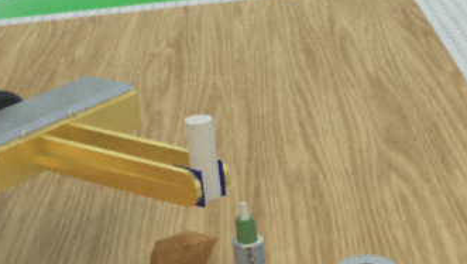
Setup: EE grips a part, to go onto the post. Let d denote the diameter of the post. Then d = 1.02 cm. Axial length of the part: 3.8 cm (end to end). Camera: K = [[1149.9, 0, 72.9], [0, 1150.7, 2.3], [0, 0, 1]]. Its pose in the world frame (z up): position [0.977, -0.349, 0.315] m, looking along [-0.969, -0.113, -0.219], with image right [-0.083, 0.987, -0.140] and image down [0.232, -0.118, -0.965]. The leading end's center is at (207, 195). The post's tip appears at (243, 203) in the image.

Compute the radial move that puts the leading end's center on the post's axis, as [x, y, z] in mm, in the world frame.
[-8.0, 16.3, 0.0]
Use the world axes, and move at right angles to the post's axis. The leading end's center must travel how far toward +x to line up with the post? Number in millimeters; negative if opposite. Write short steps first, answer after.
Move to the right ≈ 16.3 mm, along [0.00, 1.00, 0.00]
Move away from the viewer ≈ 7.9 mm, along [-1.00, 0.00, 0.00]
x: 16.3 × 0.0 + 7.9 × -1.0 = -7.9 mm
Final answer: -7.9
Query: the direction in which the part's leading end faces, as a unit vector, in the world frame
[0.00, 0.00, -1.00]
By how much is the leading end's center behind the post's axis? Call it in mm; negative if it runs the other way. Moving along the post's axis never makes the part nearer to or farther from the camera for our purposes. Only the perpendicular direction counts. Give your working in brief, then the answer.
Leading end at (207, 195), post at (243, 203)
Gap along the axis ≈ 9.2 mm
Pushed straight on, it lands at (209, 213)
Its miss has a component of 6.8 px toward the viewer
Scale that way ≈ 0.85 px/mm
Offset = 6.8 / 0.85 = 8.0 mm
Final answer: -8.0
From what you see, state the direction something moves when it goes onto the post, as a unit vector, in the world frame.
[0.00, 0.00, -1.00]
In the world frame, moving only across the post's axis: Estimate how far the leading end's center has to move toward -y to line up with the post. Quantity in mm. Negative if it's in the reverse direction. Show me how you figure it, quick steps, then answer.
Move to the right ≈ 16.3 mm, along [0.00, 1.00, 0.00]
Move away from the viewer ≈ 7.9 mm, along [-1.00, 0.00, 0.00]
y: 16.3 × 1.0 + 7.9 × 0.0 = 16.3 mm
Final answer: -16.3
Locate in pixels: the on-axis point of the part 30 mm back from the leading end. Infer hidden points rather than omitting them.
(200, 135)
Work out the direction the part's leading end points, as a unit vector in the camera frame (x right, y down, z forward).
[0.14, 0.97, 0.22]
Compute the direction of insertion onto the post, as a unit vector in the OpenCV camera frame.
[0.14, 0.97, 0.22]
